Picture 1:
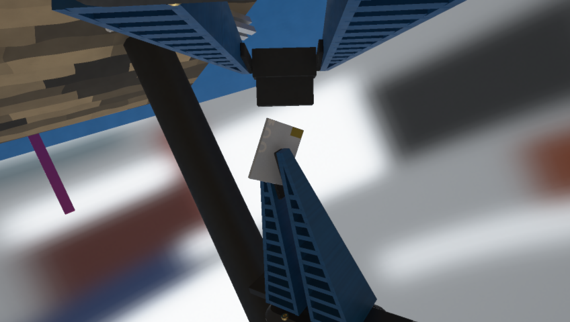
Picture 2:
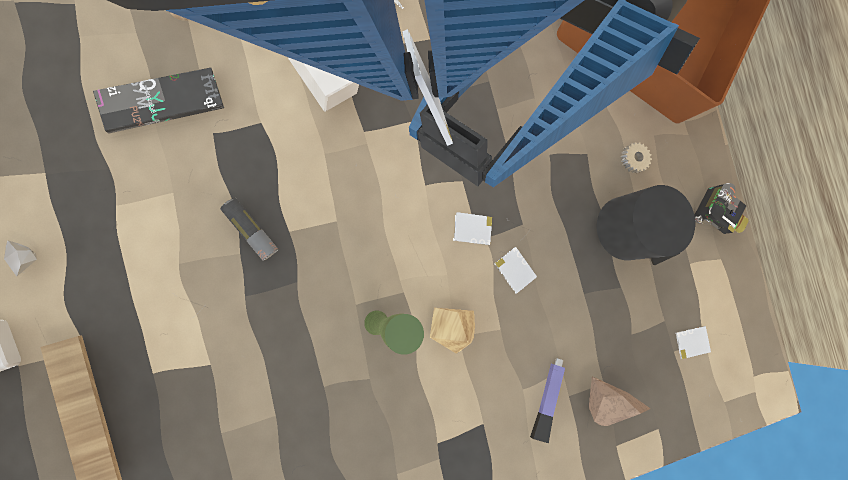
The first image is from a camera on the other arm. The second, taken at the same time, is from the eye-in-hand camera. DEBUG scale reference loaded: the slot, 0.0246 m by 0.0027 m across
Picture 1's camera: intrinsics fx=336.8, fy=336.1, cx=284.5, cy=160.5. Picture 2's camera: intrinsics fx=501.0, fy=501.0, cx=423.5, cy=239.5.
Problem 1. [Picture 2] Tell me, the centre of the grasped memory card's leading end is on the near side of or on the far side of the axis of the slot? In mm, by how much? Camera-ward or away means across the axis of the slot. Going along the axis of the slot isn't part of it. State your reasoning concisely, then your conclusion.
Picture 2: leading end at (443,121), slot at (452,125)
Picture 1: leading end at (286,124), slot at (285,105)
Let g be the gap along the axis, d the offset away from picture 2's camera, and s the offset to the right in picture 2
s ≈ -3.4 mm
In picture 2 it looks 1.6 mm out along the axis: 0.52 g + 0.85 d + 0.01 s = 1.6
In picture 1 it looks 9.5 mm out along the axis: 1.0 g - 0.05 d - 0.05 s = 9.5
Solving: g = 9.1 mm, d = -3.7 mm
So: near side, 3.7 mm

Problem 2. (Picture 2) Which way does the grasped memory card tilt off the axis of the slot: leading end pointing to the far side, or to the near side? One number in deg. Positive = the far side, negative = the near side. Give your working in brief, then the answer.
Leading end at (443,121)
30 mm back along its center line: (413,56)
If it were straight, that would be at (437,68)
The difference has a component of 18.5 px to the far side
At about 2.68 px/mm, that's 18.5 / 2.68 = 6.9 mm
Its back end leans asin(6.9 / 30) = 13° that way, so its leading end points to the near side
So: -13

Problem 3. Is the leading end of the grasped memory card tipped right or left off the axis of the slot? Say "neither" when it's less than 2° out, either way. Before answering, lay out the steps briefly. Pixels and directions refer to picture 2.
Leading end at (443,121)
30 mm back along its center line: (413,56)
If it were straight, that would be at (437,68)
The difference has a component of 22.7 px left
At about 3.23 px/mm, that's 22.7 / 3.23 = 7.0 mm
Its back end leans asin(7.0 / 30) = 13° that way, so its leading end points right
So: right

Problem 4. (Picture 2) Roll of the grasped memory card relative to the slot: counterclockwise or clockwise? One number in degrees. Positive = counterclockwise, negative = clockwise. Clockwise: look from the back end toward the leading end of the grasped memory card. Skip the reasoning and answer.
-36

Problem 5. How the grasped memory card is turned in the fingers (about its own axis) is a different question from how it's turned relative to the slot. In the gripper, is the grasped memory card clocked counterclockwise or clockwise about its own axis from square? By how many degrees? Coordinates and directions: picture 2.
counterclockwise, 10°

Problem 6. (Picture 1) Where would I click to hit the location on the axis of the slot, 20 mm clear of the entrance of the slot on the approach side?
(286,145)

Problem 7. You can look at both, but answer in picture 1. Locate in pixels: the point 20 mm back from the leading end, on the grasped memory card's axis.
(274,160)

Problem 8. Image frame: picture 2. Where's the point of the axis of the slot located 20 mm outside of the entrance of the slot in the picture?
(450,94)

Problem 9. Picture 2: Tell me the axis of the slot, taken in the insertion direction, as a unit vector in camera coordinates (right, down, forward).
[0.10, 0.32, 0.94]

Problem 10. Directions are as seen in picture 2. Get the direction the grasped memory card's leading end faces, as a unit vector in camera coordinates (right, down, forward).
[0.34, 0.49, 0.80]

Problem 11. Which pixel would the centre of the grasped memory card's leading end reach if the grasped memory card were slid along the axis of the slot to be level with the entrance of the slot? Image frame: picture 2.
(444,134)

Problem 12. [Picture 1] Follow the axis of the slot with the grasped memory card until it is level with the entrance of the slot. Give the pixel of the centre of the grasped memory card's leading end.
(285,106)

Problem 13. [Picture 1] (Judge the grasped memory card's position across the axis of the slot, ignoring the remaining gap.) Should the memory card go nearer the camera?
Yes
